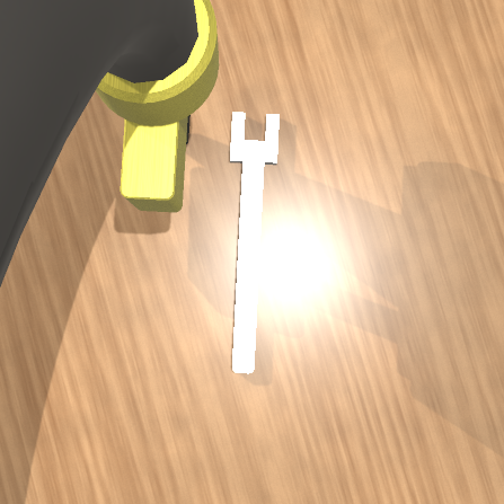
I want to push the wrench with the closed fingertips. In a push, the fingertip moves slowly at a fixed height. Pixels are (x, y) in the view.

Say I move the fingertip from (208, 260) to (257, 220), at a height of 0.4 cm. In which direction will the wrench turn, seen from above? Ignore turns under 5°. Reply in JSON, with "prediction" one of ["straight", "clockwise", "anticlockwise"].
{"prediction": "straight"}
